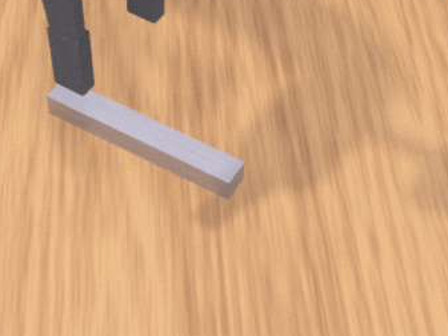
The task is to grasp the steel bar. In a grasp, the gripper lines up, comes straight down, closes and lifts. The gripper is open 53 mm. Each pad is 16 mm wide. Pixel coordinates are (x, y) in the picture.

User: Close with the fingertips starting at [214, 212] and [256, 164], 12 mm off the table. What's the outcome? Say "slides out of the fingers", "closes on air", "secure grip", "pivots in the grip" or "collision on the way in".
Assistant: pivots in the grip
